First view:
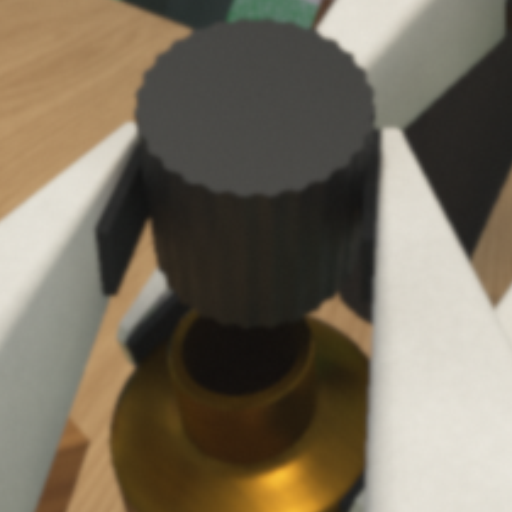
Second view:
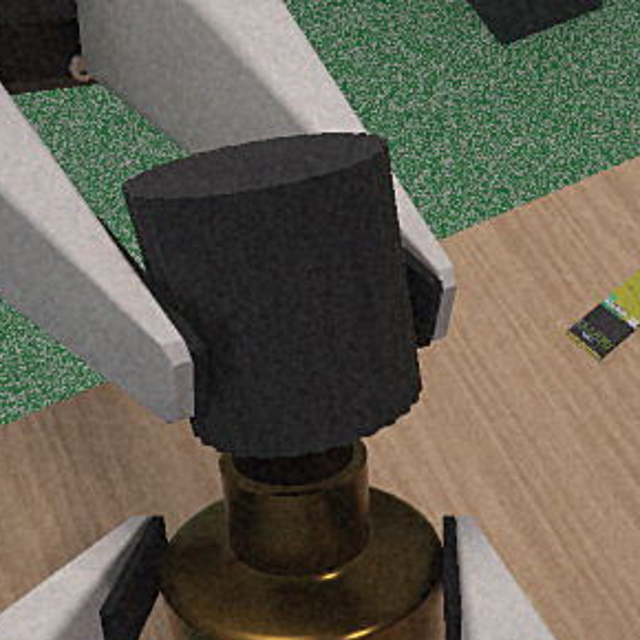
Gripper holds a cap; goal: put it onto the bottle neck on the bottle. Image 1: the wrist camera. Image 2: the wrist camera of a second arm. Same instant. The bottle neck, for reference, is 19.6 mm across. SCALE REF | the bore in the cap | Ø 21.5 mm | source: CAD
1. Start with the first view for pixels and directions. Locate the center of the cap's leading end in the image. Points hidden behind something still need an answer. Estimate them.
[258, 237]
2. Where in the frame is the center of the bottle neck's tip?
[241, 345]
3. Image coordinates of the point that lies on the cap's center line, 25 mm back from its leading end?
[256, 111]
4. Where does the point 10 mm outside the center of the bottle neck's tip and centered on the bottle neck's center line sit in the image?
[235, 297]
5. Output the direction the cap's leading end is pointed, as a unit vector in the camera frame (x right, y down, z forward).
[-0.08, 0.67, 0.74]
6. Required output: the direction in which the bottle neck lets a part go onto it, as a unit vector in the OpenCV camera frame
[-0.01, 0.76, 0.65]
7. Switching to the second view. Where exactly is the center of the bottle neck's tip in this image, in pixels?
[293, 453]
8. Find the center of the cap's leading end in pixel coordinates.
[307, 401]
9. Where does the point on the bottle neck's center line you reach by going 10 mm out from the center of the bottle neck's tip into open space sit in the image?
[287, 384]
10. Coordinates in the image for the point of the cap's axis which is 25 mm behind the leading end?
[259, 181]
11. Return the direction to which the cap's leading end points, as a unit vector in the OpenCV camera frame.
[0.13, 0.83, 0.53]
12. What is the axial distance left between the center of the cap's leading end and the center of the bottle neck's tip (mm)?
11.9 mm
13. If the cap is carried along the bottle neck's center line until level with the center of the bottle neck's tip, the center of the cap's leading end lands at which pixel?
[313, 486]
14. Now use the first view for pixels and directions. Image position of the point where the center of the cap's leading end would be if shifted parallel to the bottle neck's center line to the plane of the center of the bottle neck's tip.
[263, 294]
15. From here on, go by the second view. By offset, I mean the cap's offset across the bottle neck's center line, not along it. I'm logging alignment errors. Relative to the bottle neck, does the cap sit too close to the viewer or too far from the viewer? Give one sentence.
It sits too close to the viewer.
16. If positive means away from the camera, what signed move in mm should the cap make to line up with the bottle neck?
+8.6 mm
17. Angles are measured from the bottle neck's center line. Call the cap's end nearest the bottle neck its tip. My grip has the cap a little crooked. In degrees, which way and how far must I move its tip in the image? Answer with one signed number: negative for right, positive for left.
7°
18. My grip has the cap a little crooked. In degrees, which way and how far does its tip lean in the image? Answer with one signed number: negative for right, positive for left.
-7°
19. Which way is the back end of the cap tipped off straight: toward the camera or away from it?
The back end is tipped away from the camera.
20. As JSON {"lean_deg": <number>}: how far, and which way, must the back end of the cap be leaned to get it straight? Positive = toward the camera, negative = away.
{"lean_deg": 4}
